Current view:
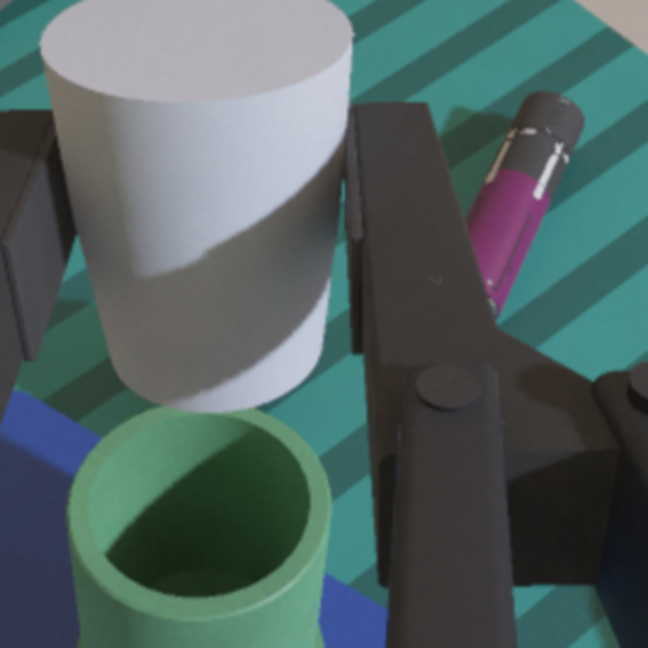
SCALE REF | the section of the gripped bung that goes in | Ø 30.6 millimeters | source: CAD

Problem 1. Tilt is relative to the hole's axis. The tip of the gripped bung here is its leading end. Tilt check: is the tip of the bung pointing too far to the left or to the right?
right
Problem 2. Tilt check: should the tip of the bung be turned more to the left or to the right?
left
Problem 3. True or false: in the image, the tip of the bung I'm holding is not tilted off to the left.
True
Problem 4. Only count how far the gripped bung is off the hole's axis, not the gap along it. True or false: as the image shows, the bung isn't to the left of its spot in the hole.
True
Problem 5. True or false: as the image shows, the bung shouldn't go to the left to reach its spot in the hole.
False
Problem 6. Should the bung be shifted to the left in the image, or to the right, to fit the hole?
It should be shifted to the left.
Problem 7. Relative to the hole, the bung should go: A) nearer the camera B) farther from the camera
A
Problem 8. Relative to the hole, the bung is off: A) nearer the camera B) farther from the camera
B
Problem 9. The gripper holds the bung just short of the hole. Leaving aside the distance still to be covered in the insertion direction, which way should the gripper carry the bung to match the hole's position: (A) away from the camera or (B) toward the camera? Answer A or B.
B
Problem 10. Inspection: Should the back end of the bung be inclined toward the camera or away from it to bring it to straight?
The back end should be inclined 6° toward the camera.
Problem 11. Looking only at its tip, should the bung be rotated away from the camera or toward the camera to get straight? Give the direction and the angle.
Away from the camera, 6°
